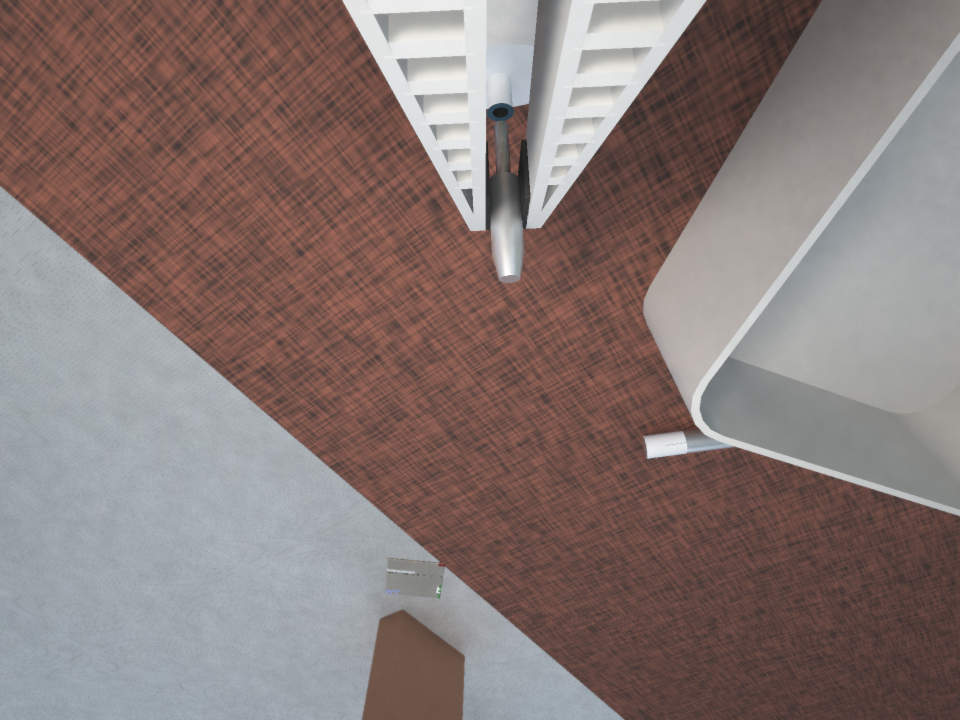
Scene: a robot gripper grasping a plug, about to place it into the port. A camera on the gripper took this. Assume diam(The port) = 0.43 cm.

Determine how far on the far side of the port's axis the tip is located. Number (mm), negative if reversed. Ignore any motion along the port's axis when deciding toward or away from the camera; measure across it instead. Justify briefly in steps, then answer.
Tip at [500, 123], port at [500, 112]
Gap along the axis ≈ 1.9 mm
Pushed straight in, it lands at [500, 117]
Its miss has a component of 5.2 px away from the camera
Scale that way ≈ 2.4 px/mm
Offset = 5.2 / 2.4 = 2.2 mm
Answer: 2.2
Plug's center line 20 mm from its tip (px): [504, 187]
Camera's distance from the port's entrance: 16.4 cm
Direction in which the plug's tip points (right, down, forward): [-0.04, -0.97, 0.24]
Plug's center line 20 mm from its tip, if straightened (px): [504, 187]
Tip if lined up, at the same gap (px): [500, 118]
